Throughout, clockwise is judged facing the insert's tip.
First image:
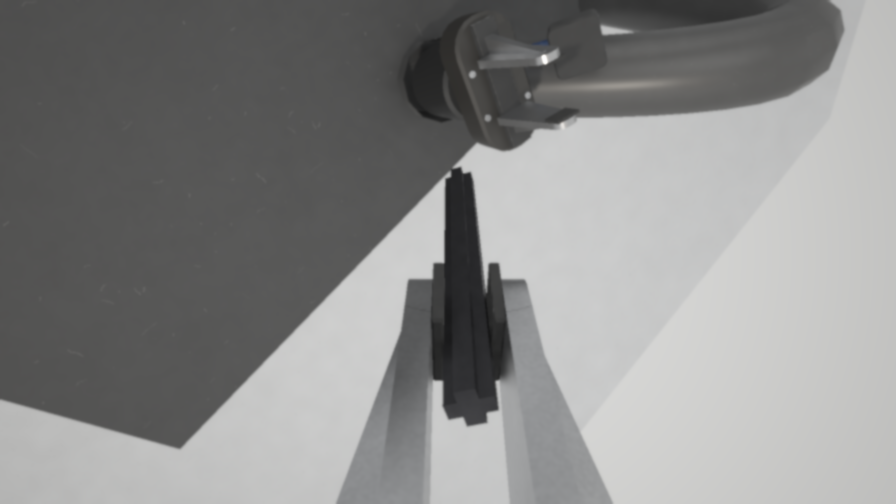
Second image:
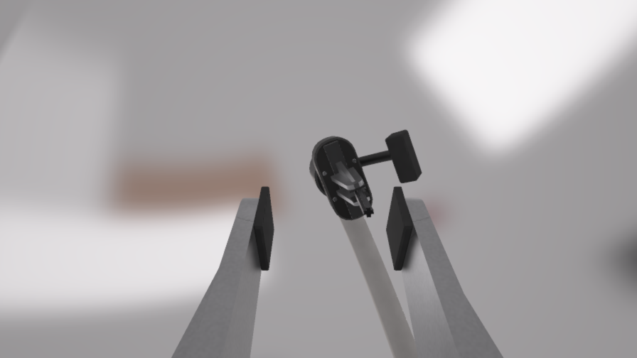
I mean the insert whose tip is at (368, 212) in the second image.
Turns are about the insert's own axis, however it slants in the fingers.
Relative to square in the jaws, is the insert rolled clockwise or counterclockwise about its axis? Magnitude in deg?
Clockwise, 16°
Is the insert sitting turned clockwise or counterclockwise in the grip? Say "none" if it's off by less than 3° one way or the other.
Clockwise
